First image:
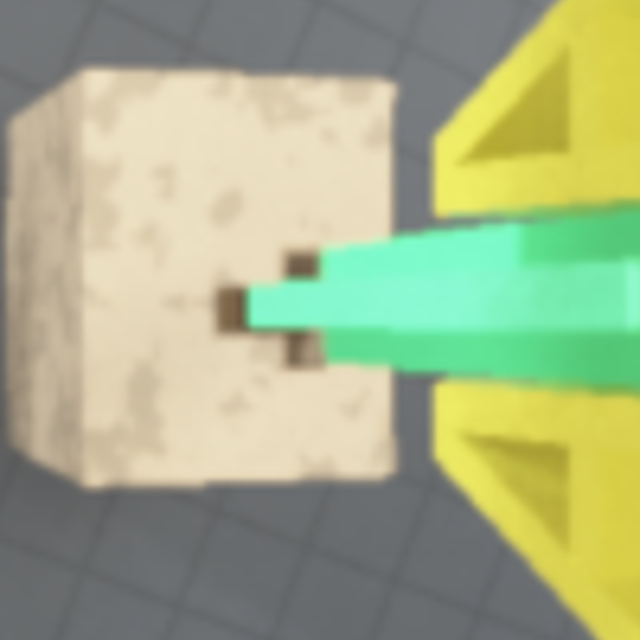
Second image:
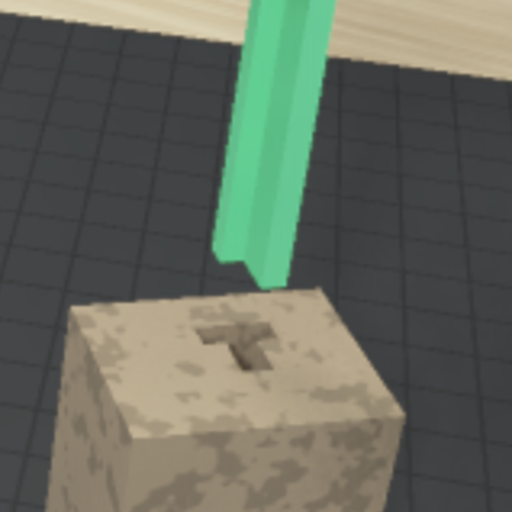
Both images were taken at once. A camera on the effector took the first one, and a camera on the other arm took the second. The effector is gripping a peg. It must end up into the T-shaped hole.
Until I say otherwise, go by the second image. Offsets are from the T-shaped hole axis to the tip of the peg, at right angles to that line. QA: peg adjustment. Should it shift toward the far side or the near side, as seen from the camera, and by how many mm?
Far side, 1 mm
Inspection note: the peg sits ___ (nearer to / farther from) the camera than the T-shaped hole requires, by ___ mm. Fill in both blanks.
Nearer to, 1 mm
